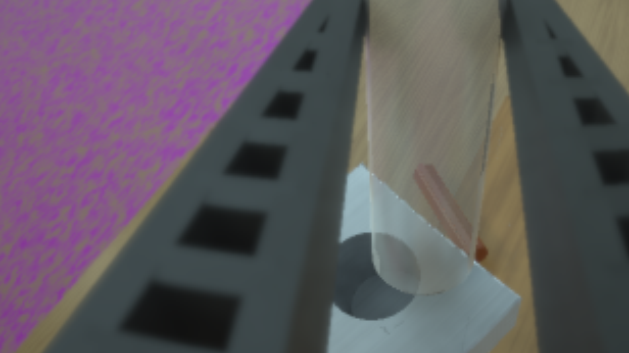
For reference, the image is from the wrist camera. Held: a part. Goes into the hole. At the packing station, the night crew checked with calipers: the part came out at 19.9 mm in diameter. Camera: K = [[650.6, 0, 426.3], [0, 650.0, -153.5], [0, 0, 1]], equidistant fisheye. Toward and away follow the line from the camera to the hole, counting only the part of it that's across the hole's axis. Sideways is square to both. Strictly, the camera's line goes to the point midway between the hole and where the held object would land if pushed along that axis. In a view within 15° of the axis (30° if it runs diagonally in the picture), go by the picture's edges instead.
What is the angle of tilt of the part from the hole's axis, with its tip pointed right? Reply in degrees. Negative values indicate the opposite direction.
-13
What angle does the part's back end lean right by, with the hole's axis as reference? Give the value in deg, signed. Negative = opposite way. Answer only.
+13
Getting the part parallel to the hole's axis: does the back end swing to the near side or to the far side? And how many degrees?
16 degrees to the near side
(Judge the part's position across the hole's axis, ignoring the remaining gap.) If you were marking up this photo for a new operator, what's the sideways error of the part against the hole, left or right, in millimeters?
Right, 11 mm
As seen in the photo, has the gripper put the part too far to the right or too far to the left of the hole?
It has put it too far to the right.
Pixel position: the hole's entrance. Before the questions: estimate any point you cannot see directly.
(371, 275)
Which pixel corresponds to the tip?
(423, 257)
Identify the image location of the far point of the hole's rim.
(354, 235)
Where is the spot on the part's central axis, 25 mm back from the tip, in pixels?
(427, 176)
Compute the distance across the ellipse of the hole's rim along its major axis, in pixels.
97
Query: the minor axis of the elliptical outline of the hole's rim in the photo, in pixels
87
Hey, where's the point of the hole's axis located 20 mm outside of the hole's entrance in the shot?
(355, 249)
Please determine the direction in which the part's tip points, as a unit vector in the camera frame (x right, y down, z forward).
[-0.03, 0.95, 0.31]
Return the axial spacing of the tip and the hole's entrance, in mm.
10
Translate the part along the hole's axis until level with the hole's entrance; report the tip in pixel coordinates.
(427, 270)
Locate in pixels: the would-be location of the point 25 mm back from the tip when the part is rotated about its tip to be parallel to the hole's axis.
(411, 217)
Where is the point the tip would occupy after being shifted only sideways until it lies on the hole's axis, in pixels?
(364, 263)
